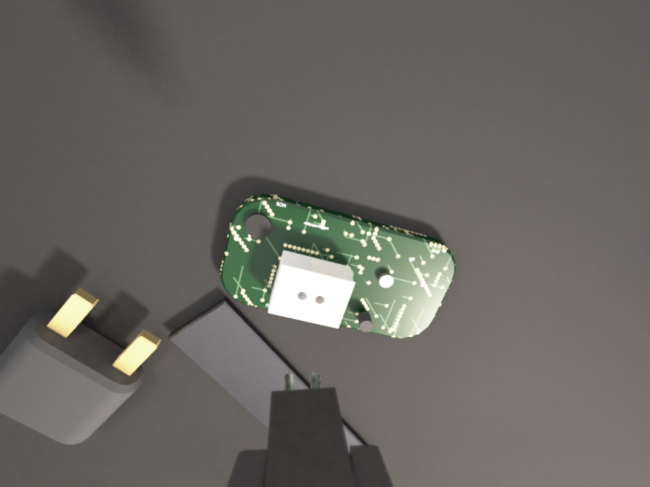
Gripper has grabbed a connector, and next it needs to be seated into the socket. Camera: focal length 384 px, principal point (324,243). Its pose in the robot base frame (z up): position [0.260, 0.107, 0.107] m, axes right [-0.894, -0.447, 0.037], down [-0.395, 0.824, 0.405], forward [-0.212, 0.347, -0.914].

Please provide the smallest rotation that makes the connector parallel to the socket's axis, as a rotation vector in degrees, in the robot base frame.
[-12, -2, 0]
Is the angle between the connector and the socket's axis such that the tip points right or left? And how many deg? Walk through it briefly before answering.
Tip at (301,377)
20 mm back along its center line: (306,451)
If it were straight, that would be at (299,472)
The difference has a component of 7.3 px right
At about 6.69 px/mm, that's 7.3 / 6.69 = 1.1 mm
Its rear end leans asin(1.1 / 20) = 3° that way, so its tip points left
Answer: 3 degrees left
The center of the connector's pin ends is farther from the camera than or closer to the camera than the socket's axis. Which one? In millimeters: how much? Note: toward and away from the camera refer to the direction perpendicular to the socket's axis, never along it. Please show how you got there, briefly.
Tip at (301,377), socket at (310,298)
Gap along the axis ≈ 33.4 mm
Pushed straight in, it lands at (304,290)
Its miss has a component of 8.1 px closer to the camera
Scale that way ≈ 3.07 px/mm
Offset = 8.1 / 3.07 = 2.6 mm
Answer: 2.6 mm closer
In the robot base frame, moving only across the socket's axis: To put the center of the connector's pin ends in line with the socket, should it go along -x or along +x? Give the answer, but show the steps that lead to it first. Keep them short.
Move right ≈ 1.9 mm, along [-0.91, -0.42, 0.00]
Move farther from the camera ≈ 2.6 mm, along [-0.42, 0.91, 0.00]
x: 1.9 × -0.91 + 2.6 × -0.42 = -2.8 mm
Answer: -x
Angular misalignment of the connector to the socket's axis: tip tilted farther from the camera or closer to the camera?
farther
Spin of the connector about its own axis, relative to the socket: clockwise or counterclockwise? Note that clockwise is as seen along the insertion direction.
counterclockwise
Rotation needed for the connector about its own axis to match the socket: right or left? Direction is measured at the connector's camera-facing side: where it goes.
right
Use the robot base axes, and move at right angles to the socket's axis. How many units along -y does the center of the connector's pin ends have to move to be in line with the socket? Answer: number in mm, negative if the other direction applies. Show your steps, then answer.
Move right ≈ 1.9 mm, along [-0.91, -0.42, 0.00]
Move farther from the camera ≈ 2.6 mm, along [-0.42, 0.91, 0.00]
y: 1.9 × -0.42 + 2.6 × 0.91 = 1.6 mm
Answer: -1.6
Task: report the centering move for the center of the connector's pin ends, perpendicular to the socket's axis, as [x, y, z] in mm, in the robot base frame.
[-2.9, 1.6, 0.0]
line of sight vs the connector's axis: 31 degrees
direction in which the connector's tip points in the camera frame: [-0.10, -0.21, 0.97]
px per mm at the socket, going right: 3.6
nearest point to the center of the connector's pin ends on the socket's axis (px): (311,387)
